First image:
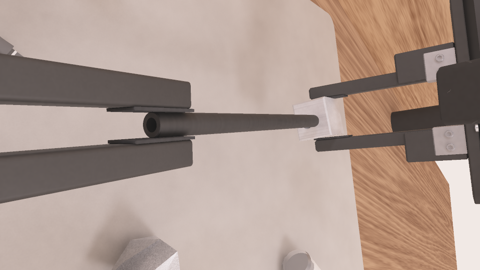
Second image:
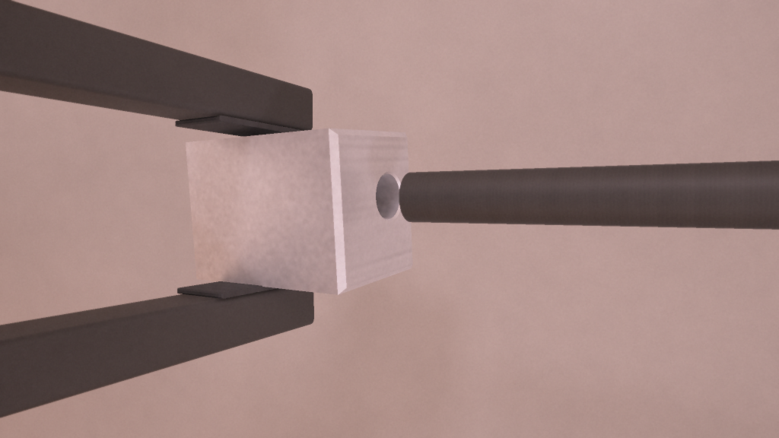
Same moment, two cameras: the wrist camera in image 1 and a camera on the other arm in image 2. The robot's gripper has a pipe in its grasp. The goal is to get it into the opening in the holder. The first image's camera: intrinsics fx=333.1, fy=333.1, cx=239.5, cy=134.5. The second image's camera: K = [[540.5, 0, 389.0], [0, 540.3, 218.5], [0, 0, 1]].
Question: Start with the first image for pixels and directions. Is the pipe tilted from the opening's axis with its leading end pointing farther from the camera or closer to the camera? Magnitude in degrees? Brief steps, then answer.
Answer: Leading end at (313, 120)
50 mm back along its center line: (279, 121)
If it were straight, that would be at (283, 121)
The difference has a component of 4.0 px farther from the camera
At about 1.75 px/mm, that's 4.0 / 1.75 = 2.3 mm
Its back end leans asin(2.3 / 50) = 3° that way, so its leading end points closer to the camera
Answer: closer, 3 degrees
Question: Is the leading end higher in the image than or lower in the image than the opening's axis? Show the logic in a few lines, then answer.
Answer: Leading end at (313, 120), opening at (306, 122)
Gap along the axis ≈ 8.9 mm
Pushed straight in, it lands at (317, 120)
Its miss has a component of 1.5 px up in the image
Scale that way ≈ 1.45 px/mm
Offset = 1.5 / 1.45 = 1.0 mm
Answer: higher
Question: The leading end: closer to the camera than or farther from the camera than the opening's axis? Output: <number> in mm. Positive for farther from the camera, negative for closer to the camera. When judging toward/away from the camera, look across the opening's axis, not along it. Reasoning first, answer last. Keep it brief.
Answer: The first image: leading end at (313, 120), opening at (306, 122)
The second image: leading end at (410, 197), opening at (389, 196)
Let g be the gap along the axis, d the offset away from the first image's camera, and s the offset downward in the first image
s ≈ -1.0 mm
In the first image it looks -4.2 mm out along the axis: 0.32 g + 0.95 d + 0.01 s = -4.2
In the second image it looks 3.4 mm out along the axis: 0.84 g + 0.54 d + 0.06 s = 3.4
Solving: g = 8.9 mm, d = -7.4 mm
Answer: -7.4
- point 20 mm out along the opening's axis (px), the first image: (296, 123)
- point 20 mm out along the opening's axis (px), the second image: (493, 195)
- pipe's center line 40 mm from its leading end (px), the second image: (695, 195)
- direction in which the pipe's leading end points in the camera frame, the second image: [-0.87, -0.01, 0.50]
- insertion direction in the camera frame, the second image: [-0.84, -0.01, 0.54]
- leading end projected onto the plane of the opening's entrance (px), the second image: (366, 197)
